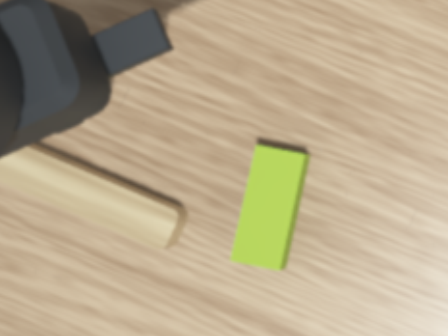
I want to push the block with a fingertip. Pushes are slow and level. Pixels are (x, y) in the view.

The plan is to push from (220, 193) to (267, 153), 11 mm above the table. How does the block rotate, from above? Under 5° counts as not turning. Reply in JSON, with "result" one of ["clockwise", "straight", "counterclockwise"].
{"result": "clockwise"}
